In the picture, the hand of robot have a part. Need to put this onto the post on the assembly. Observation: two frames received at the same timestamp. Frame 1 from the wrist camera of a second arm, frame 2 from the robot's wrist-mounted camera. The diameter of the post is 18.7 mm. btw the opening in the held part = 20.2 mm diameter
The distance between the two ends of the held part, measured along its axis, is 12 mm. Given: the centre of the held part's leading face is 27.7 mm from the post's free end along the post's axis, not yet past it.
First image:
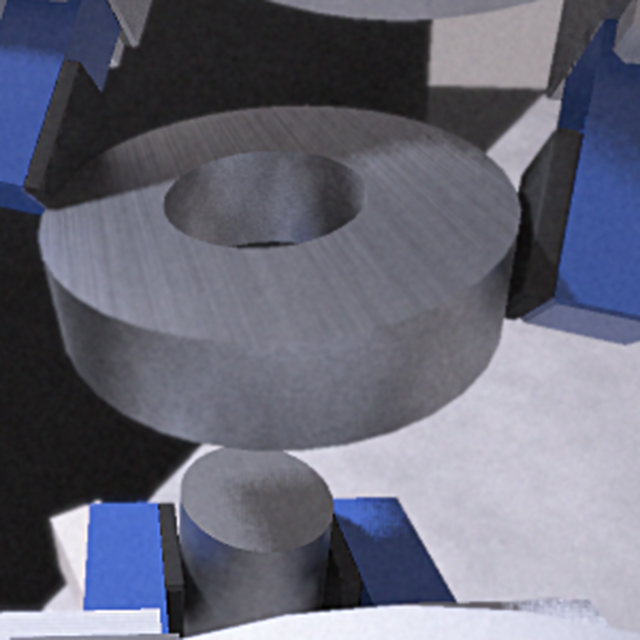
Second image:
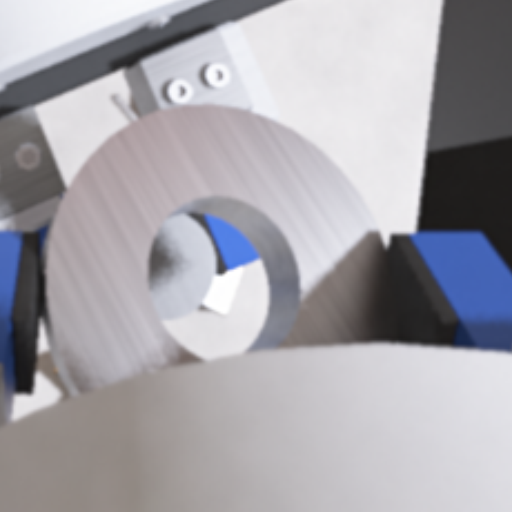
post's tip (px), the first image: (255, 493)
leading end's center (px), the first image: (267, 290)
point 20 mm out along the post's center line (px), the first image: (264, 354)
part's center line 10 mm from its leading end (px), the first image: (263, 212)
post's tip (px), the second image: (164, 263)
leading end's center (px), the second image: (199, 285)
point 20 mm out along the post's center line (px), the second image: (187, 275)
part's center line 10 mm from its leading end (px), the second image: (220, 277)
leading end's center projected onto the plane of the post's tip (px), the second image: (166, 267)
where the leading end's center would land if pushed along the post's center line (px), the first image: (254, 489)
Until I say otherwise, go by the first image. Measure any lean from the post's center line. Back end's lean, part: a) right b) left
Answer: b
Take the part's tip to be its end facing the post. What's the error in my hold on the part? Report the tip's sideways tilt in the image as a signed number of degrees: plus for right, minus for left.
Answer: 6°
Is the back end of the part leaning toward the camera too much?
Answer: Yes
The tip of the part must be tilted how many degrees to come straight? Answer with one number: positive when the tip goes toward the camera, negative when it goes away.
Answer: +11°
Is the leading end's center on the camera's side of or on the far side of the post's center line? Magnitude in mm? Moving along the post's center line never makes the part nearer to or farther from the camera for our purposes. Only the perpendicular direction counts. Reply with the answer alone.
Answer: far side, 0.7 mm
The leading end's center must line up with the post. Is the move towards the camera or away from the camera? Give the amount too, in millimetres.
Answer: towards, 0.7 mm
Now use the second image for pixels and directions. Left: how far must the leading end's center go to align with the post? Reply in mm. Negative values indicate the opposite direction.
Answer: 0.2
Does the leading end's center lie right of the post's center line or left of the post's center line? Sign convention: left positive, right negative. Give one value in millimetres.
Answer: -0.2
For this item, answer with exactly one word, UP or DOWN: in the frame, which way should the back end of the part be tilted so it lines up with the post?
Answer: DOWN
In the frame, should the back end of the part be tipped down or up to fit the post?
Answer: down
